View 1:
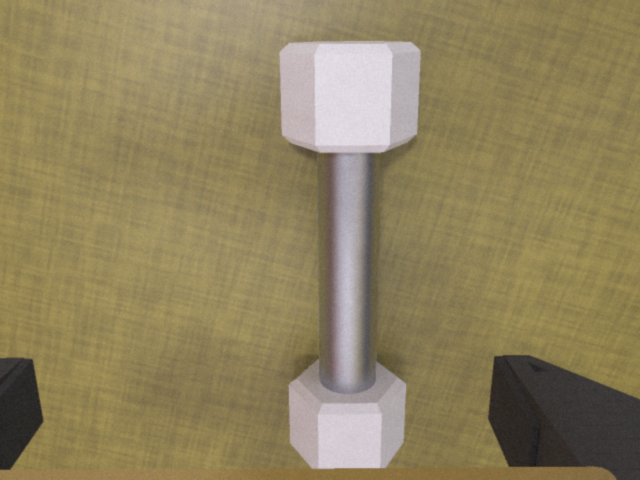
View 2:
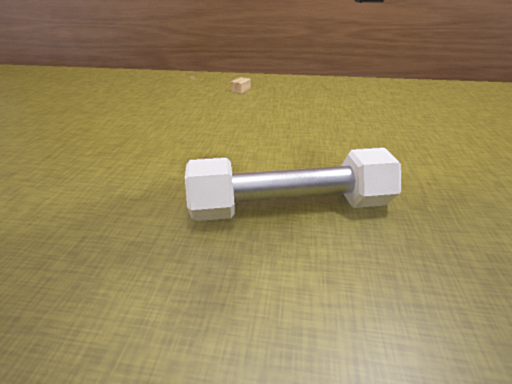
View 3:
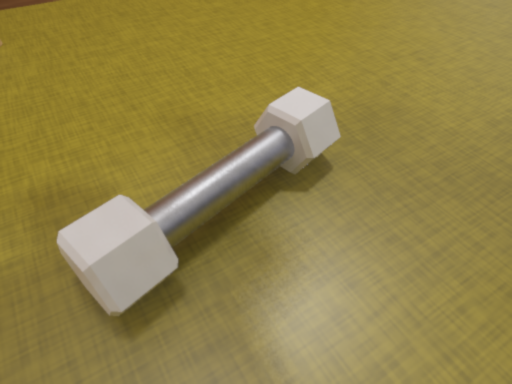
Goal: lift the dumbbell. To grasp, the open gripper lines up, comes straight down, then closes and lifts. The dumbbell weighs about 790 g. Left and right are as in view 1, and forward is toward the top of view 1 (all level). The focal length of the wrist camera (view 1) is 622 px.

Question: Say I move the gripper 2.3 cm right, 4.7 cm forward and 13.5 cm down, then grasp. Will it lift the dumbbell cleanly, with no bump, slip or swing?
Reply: No

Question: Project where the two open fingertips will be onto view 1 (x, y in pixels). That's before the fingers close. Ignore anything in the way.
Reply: [241, 72] and [469, 71]

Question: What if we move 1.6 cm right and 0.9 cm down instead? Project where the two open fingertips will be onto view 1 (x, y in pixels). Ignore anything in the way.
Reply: [139, 363] and [557, 361]

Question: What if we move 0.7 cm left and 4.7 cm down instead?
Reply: [90, 287] and [415, 286]

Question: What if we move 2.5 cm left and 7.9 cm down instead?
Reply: [66, 246] and [340, 244]

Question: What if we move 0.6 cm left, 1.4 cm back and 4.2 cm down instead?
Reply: [93, 348] and [418, 346]
